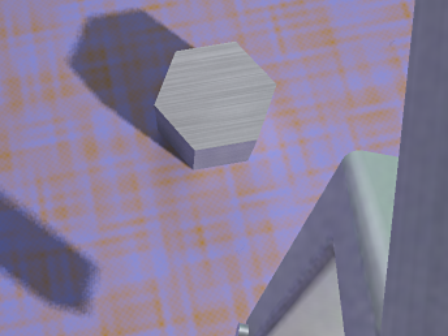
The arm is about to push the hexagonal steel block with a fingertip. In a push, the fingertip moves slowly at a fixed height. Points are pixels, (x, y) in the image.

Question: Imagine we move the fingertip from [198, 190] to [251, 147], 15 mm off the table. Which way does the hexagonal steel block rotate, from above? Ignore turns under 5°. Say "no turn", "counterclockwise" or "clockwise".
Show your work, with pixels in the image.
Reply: In the image, it goes mostly right.
The center of mass is at [213, 108]. Projected to the push's height, it's at [214, 104].
The push's line passes below the center of mass.
Pushing right, below the center of mass, turns it counterclockwise.
Answer: counterclockwise
